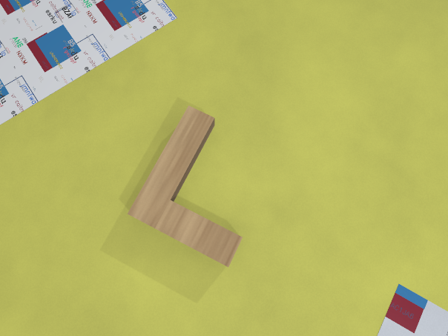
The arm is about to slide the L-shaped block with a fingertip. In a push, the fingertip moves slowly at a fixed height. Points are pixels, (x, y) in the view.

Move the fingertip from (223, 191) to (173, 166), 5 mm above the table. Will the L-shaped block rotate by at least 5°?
Yes.
